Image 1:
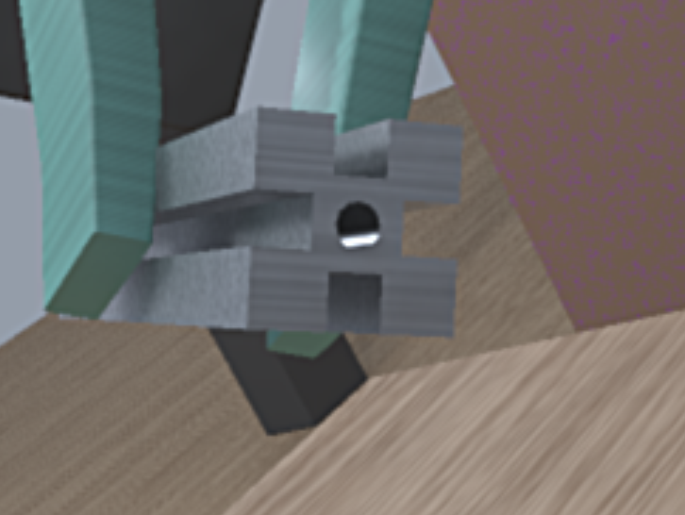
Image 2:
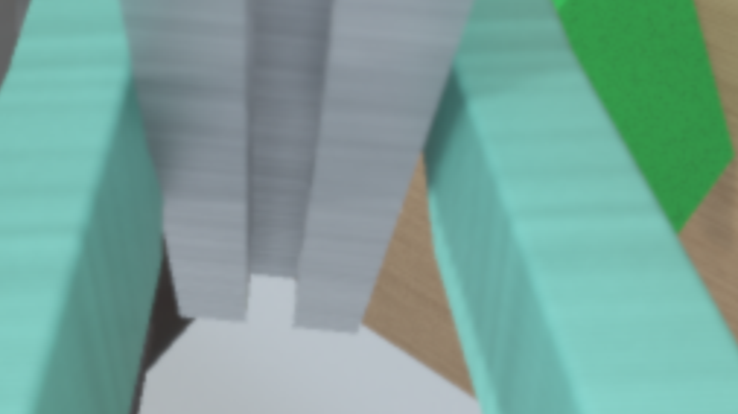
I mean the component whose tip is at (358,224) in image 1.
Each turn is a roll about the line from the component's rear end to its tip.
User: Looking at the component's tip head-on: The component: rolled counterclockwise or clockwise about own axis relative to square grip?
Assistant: counterclockwise
